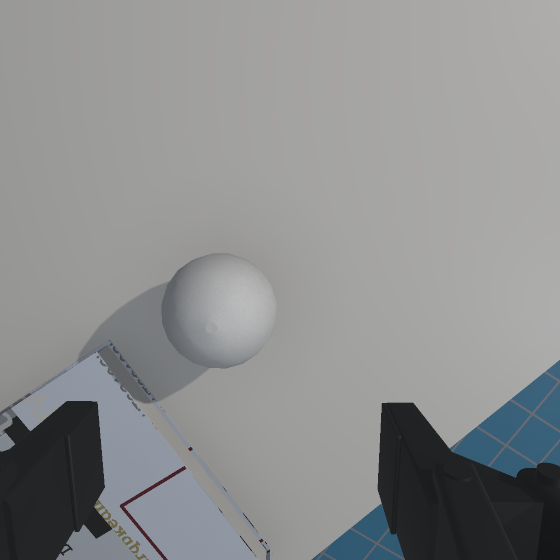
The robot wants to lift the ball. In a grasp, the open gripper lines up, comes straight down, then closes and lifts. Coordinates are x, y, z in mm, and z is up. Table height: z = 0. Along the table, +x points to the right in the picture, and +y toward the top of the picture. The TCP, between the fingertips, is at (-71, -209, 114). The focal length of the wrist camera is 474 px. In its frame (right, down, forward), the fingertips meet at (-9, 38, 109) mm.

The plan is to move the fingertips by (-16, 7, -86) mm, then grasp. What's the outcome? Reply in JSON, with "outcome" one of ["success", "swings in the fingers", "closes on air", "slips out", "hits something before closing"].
{"outcome": "success"}

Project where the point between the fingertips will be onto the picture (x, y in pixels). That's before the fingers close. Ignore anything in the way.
(220, 313)

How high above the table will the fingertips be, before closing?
28 mm

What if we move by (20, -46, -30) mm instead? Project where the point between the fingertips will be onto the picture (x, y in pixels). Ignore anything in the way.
(316, 526)

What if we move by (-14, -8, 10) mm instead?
(171, 506)

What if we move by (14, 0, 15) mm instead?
(301, 486)
